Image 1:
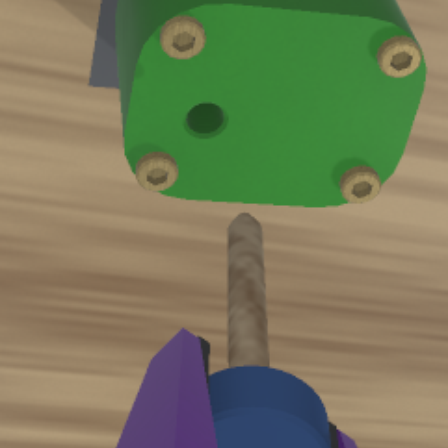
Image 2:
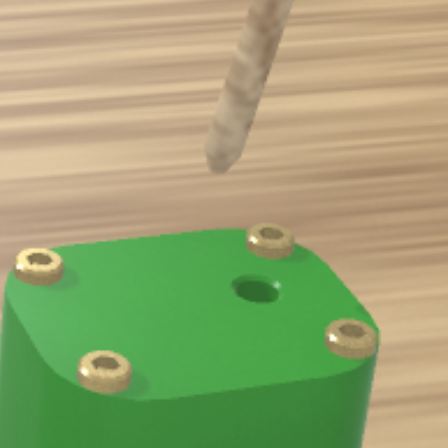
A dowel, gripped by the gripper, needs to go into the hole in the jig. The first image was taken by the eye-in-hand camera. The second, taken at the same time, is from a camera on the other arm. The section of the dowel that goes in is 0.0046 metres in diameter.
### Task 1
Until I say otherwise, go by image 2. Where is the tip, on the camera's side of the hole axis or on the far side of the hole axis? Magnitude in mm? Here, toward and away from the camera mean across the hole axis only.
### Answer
2.9 mm to the far side
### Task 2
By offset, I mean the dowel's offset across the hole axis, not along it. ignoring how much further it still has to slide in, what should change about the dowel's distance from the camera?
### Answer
make it closer
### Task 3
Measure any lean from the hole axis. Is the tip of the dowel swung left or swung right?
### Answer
It's swung left.
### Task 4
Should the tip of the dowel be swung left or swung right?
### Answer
It should be swung right.
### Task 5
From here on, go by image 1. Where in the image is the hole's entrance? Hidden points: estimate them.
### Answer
(205, 120)
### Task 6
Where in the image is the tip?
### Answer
(244, 218)
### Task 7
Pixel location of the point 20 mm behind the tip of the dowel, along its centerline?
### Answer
(247, 317)
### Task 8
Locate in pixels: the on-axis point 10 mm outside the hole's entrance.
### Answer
(214, 164)
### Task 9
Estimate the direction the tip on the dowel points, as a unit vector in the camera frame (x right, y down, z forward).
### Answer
[0.00, -0.39, 0.92]
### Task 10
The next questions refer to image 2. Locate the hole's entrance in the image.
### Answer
(257, 288)
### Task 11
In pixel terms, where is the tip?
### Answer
(216, 169)
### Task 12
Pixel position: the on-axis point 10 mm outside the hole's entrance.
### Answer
(267, 217)
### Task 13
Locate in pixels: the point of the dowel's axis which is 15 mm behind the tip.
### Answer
(252, 62)
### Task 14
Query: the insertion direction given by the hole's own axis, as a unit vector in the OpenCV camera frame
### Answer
[-0.10, 0.91, 0.40]
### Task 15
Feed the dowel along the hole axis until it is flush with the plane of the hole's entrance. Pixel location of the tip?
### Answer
(203, 268)
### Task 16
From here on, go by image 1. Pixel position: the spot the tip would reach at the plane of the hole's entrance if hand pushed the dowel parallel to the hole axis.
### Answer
(231, 154)
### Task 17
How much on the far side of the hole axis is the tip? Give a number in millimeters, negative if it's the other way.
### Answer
7.1
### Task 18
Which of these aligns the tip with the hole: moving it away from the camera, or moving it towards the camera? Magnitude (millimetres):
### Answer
7.1 mm towards
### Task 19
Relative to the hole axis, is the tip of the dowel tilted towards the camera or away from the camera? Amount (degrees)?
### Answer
8° away
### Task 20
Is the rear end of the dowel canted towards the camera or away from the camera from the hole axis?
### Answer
Towards
